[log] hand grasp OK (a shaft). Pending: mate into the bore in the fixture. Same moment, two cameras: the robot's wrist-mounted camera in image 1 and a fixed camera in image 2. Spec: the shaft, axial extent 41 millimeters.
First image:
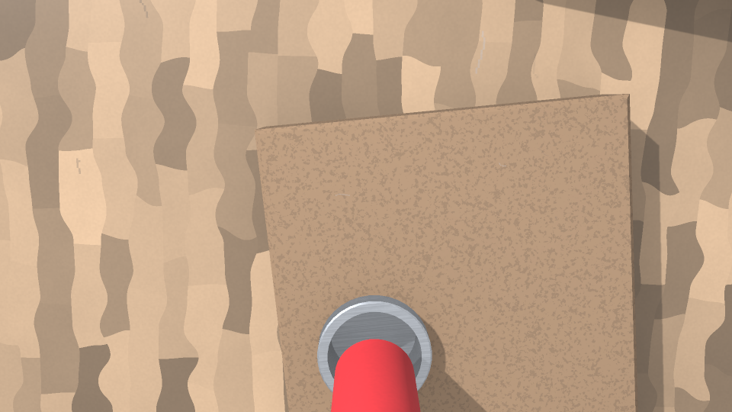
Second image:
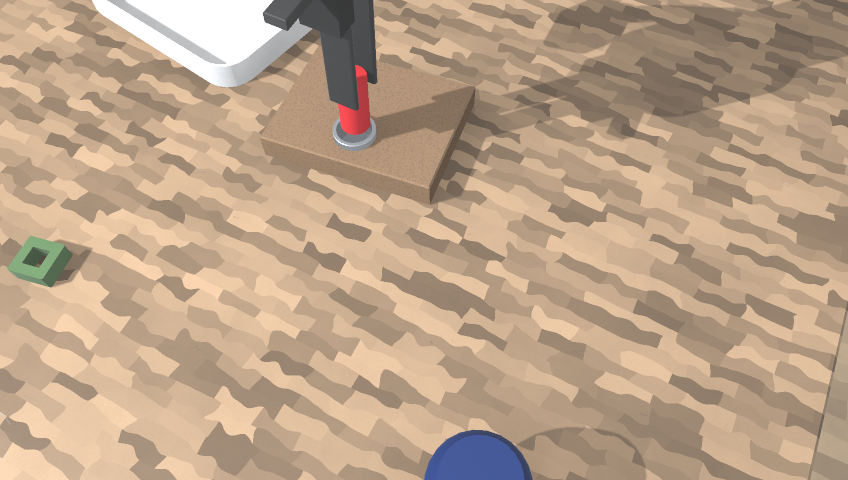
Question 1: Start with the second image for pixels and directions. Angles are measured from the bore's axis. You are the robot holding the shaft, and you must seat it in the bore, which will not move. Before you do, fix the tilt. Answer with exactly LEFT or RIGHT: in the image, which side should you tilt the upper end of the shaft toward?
LEFT
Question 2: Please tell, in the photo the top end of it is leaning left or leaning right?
right
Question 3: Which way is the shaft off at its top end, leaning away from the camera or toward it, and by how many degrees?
Toward the camera, 2°
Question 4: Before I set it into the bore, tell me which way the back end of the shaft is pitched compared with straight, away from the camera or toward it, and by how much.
Toward the camera by 2°
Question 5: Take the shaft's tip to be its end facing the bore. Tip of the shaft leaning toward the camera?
No
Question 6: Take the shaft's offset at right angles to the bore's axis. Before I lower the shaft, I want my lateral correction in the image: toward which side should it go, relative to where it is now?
The left.
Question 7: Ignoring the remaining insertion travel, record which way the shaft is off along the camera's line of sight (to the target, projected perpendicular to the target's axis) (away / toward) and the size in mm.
Toward, 1.3 mm
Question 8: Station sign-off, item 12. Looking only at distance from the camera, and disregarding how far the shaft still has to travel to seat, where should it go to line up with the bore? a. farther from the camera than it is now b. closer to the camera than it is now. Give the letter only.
a
